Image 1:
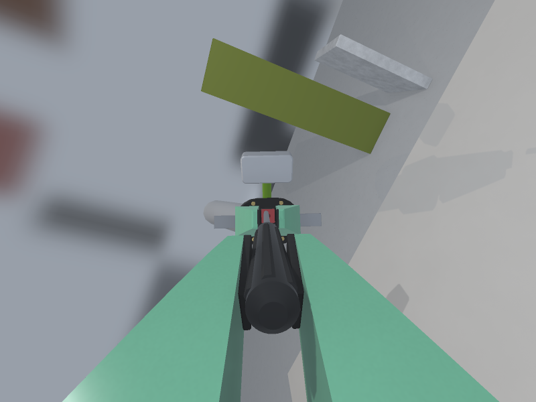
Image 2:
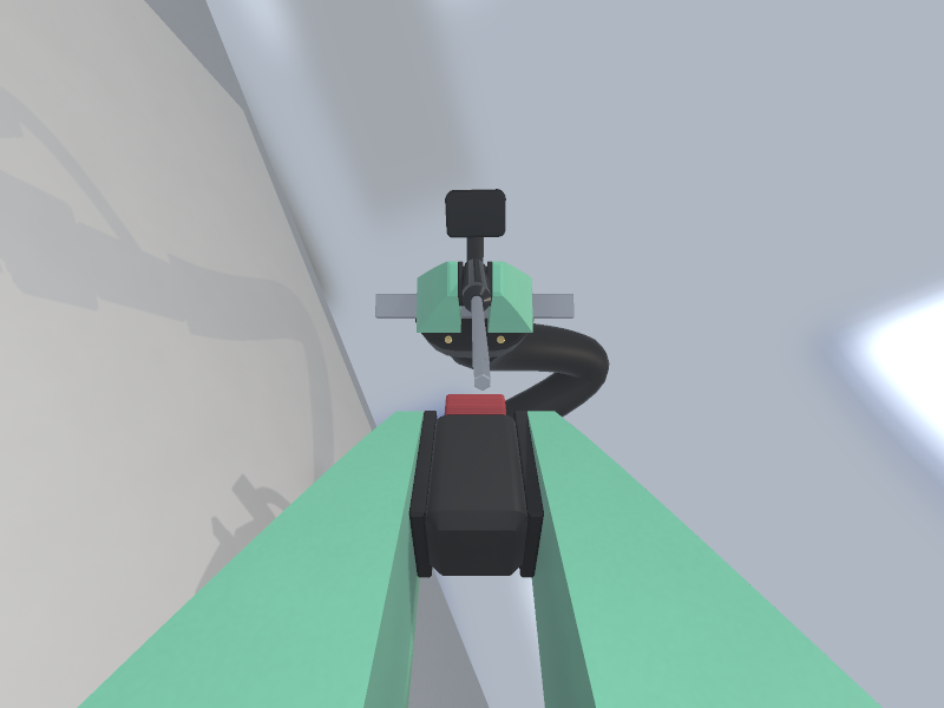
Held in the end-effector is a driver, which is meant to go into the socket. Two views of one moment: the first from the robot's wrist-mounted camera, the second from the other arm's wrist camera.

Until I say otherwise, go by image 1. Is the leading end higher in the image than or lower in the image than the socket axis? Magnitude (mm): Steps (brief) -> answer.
Leading end at [266, 212], socket at [268, 215]
Gap along the axis ≈ 9.4 mm
Pushed straight in, it lands at [266, 213]
Its miss has a component of 2.3 px up in the image
Scale that way ≈ 1.09 px/mm
Offset = 2.3 / 1.09 = 2.1 mm
Answer: Higher, 2.1 mm

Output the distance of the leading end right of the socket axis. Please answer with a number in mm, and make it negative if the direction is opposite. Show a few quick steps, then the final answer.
Leading end at [266, 212], socket at [268, 215]
Gap along the axis ≈ 9.4 mm
Pushed straight in, it lands at [266, 213]
Its miss has a component of 2.0 px left
Scale that way ≈ 1.09 px/mm
Offset = 2.0 / 1.09 = 1.8 mm
Answer: -1.8

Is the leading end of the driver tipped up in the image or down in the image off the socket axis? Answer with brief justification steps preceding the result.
Leading end at [266, 212]
50 mm back along its center line: [266, 223]
If it were straight, that would be at [265, 207]
The difference has a component of 15.0 px down in the image
At about 1.51 px/mm, that's 15.0 / 1.51 = 9.9 mm
Its rear end leans asin(9.9 / 50) = 11° that way, so its leading end points up in the image
Answer: Up

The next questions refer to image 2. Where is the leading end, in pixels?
[482, 382]

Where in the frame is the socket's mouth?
[475, 417]

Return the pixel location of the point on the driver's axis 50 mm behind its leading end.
[478, 320]

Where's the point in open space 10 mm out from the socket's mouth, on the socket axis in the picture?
[474, 388]

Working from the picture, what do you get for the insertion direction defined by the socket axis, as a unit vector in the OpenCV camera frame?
[0.00, 0.54, -0.84]

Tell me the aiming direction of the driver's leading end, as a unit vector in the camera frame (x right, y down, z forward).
[0.01, 0.37, -0.93]

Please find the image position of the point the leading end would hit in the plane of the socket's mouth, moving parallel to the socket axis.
[483, 409]

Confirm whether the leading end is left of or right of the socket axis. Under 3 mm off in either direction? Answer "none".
none

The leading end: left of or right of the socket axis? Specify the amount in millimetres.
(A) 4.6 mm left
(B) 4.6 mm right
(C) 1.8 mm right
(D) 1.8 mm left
C
